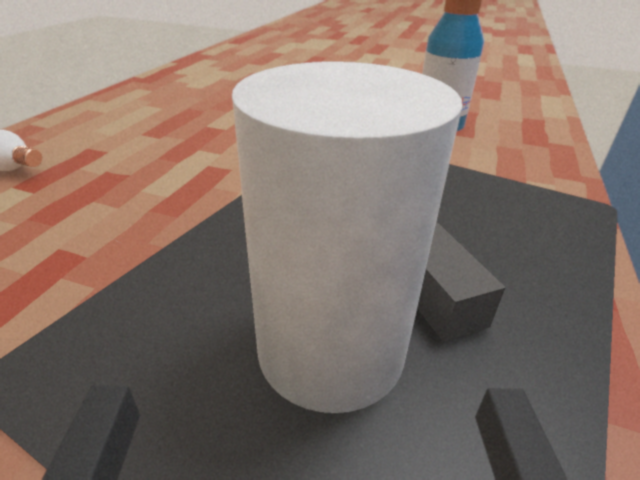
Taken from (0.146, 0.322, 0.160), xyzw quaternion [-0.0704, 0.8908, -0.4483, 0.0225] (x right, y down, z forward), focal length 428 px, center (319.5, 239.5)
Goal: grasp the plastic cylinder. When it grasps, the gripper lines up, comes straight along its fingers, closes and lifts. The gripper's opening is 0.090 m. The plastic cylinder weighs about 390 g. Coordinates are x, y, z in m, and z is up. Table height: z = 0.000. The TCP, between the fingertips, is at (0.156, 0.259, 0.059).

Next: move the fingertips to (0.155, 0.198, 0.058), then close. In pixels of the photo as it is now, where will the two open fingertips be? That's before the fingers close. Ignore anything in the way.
(217, 257) and (457, 260)

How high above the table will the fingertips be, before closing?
0.058 m

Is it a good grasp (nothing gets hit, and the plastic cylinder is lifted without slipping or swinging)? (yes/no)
yes
